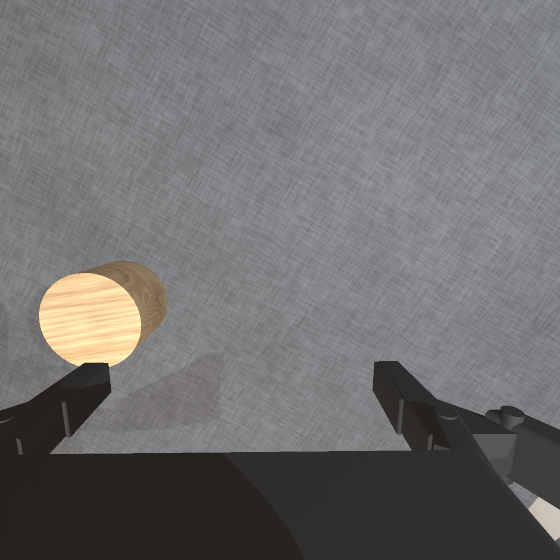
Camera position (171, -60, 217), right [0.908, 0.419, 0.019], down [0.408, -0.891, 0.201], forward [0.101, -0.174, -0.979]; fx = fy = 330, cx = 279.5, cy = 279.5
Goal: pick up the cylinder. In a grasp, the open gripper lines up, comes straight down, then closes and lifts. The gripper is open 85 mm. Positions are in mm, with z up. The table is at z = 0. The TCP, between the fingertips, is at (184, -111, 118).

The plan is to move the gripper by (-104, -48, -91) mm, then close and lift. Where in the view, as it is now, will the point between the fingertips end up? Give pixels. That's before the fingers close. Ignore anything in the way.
(62, 303)

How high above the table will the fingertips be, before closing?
27 mm

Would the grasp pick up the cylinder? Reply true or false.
false

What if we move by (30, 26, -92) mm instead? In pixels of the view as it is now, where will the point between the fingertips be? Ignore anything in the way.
(321, 283)

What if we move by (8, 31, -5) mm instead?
(304, 298)

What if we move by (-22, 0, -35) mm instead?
(202, 316)

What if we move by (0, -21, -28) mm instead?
(229, 385)

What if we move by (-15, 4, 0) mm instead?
(203, 348)

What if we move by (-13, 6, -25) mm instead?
(223, 320)

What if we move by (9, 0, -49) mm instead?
(269, 332)

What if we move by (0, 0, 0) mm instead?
(242, 376)
